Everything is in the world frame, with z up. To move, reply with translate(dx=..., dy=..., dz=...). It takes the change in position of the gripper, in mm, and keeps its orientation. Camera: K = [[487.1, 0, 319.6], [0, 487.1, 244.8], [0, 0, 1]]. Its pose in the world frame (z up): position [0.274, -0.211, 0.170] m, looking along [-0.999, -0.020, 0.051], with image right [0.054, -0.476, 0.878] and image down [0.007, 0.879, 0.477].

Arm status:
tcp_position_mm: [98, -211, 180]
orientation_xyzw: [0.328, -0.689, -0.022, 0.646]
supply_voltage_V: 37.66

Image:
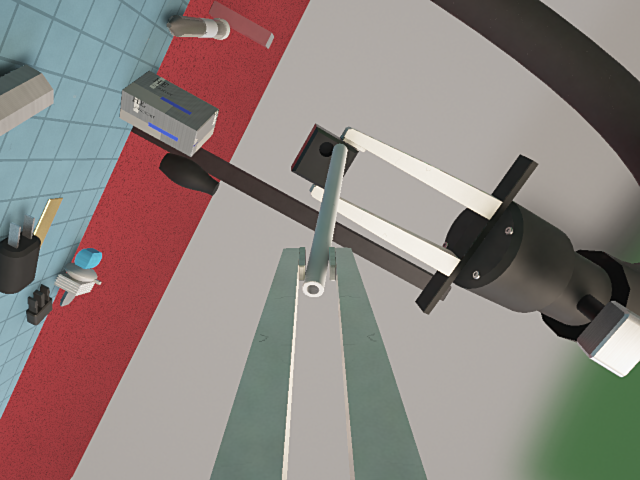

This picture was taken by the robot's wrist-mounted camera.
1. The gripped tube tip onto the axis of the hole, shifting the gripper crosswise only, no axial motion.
translate(dx=-1, dy=4, dz=-4)
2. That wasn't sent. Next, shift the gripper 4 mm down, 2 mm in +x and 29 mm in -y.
translate(dx=2, dy=-29, dz=-4)
